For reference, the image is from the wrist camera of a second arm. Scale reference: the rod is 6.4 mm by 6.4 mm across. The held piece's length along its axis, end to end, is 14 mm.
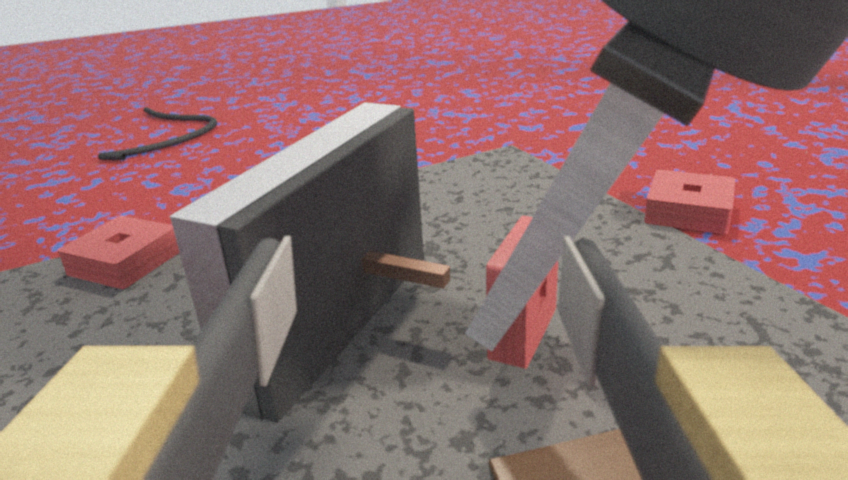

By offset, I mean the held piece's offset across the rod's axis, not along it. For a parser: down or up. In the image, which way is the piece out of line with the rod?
up
